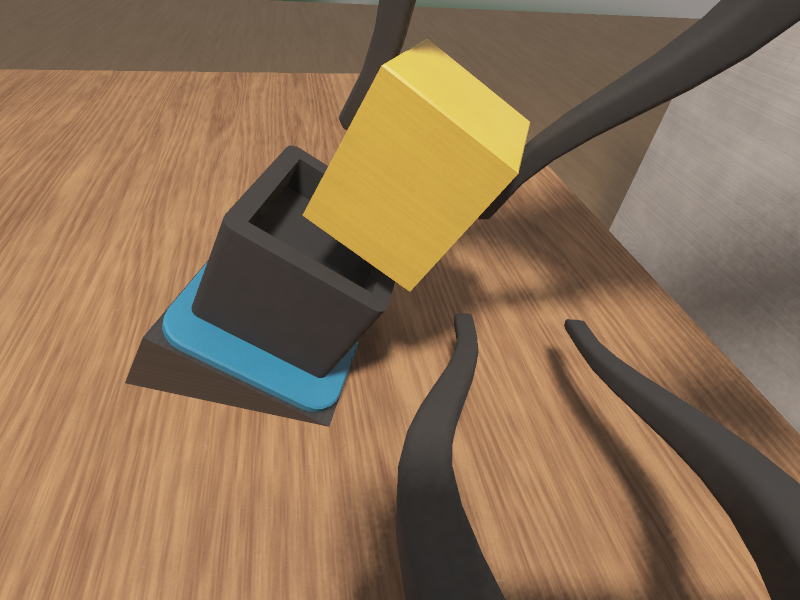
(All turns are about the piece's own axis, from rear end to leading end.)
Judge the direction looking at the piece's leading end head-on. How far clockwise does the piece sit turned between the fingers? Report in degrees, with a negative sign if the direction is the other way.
-7
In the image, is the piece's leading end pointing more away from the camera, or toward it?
Away
